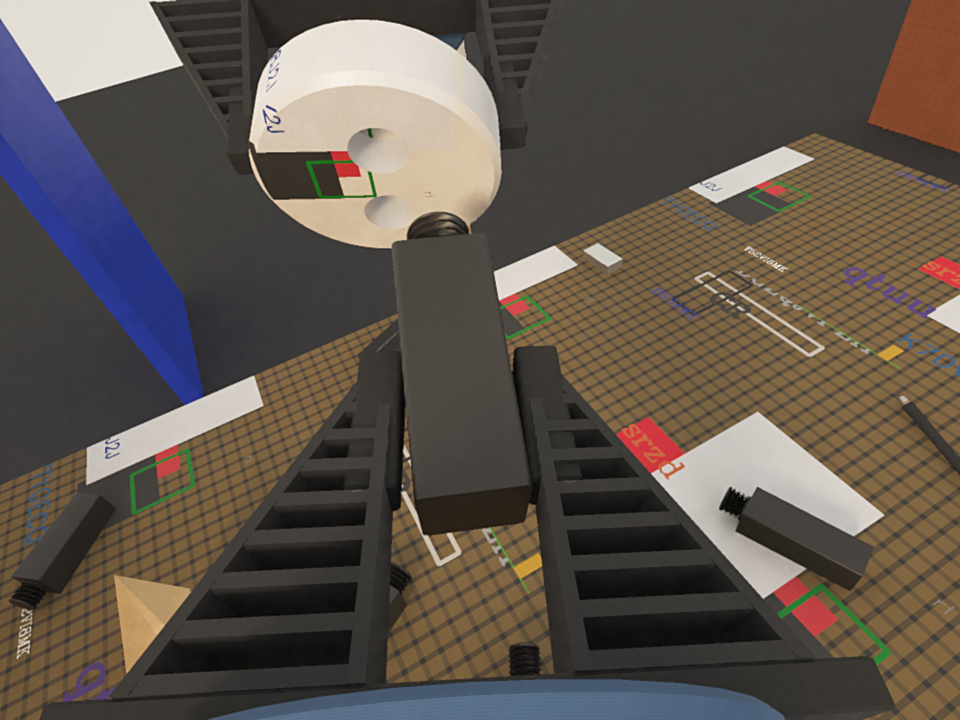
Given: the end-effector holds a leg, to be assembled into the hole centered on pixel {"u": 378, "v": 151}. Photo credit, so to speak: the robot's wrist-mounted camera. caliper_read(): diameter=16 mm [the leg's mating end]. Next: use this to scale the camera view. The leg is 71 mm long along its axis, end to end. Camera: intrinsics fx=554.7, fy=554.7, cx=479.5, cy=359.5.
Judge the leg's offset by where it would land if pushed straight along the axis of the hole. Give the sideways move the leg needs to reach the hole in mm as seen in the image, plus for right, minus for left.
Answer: -15 mm
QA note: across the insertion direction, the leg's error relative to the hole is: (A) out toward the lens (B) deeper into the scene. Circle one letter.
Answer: A
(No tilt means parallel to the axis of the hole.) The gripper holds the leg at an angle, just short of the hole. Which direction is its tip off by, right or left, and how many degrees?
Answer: Left, 4 degrees
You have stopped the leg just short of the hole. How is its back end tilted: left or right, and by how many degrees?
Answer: Right, 4°
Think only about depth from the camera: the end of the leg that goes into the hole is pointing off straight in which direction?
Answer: Away from the camera
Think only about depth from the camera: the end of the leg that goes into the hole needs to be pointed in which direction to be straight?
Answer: Toward the camera
